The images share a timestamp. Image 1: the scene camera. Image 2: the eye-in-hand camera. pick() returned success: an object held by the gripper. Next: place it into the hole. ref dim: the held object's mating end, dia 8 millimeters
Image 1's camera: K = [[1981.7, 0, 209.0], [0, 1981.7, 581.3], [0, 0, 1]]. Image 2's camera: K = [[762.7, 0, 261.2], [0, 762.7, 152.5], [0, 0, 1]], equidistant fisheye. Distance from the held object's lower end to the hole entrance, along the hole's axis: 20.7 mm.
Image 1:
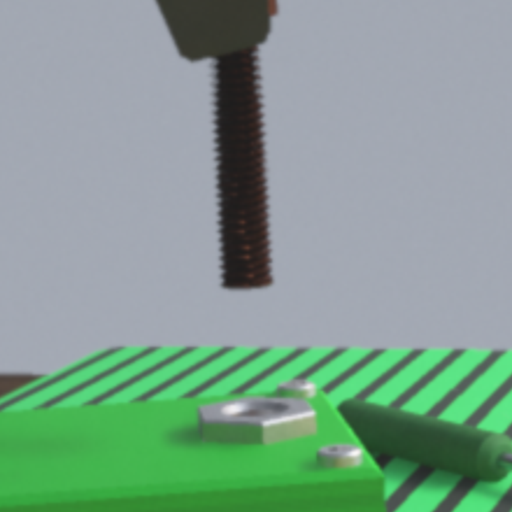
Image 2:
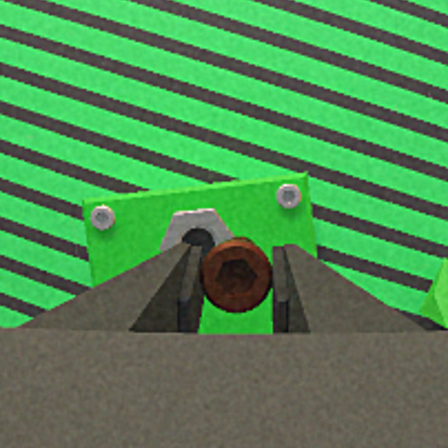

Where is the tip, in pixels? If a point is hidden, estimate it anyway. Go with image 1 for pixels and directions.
(246, 285)
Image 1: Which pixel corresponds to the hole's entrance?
(255, 409)
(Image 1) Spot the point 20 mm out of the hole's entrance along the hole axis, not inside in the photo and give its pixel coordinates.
(248, 278)
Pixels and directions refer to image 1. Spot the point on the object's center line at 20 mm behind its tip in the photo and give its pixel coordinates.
(239, 145)
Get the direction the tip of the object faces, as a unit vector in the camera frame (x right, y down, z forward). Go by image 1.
[0.06, 0.95, 0.30]
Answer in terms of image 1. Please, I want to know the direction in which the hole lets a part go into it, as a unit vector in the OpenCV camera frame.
[0.06, 0.95, 0.30]
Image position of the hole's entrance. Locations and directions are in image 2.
(197, 244)
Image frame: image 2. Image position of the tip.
(240, 253)
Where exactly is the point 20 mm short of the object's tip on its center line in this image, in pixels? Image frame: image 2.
(238, 263)
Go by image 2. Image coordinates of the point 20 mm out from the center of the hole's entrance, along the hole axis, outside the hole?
(190, 252)
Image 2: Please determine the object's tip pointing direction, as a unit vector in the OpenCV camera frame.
[-0.01, 0.04, 1.00]
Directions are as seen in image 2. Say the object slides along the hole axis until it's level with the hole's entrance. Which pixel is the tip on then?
(242, 245)
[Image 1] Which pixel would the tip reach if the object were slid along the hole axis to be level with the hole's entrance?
(254, 425)
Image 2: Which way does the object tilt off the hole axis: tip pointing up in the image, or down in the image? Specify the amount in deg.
0 degrees
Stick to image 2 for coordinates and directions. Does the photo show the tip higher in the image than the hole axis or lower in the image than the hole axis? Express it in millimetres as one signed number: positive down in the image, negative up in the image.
0.1
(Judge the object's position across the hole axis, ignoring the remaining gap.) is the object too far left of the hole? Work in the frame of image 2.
no
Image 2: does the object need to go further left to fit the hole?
yes
